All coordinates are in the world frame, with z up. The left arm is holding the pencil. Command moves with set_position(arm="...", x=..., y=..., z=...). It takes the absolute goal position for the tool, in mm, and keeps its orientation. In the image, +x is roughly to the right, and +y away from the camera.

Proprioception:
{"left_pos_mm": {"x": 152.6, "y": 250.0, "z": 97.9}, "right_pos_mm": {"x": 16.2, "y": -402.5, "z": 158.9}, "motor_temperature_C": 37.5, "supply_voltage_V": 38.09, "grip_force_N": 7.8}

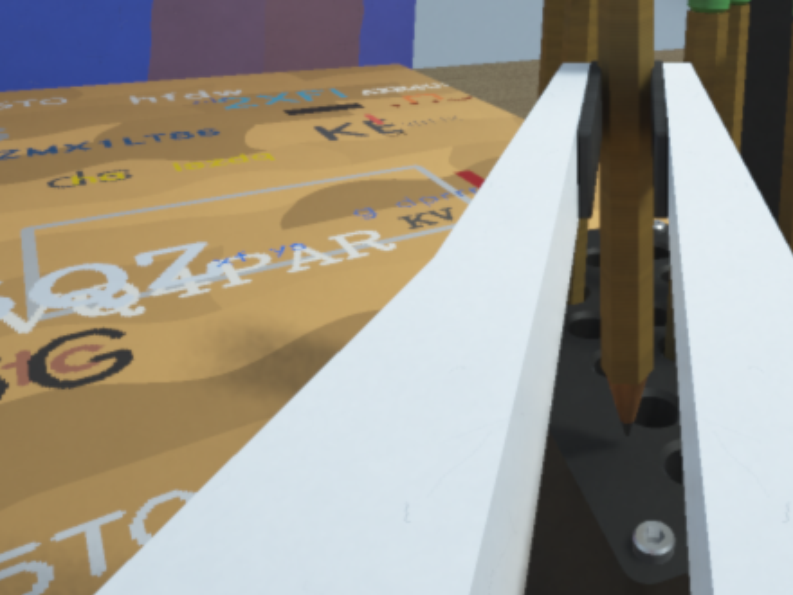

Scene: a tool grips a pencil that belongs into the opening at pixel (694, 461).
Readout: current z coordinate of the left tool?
97.9 mm

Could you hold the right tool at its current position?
set_position(arm="right", x=16.2, y=-402.5, z=158.9)

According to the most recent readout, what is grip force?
7.8 N
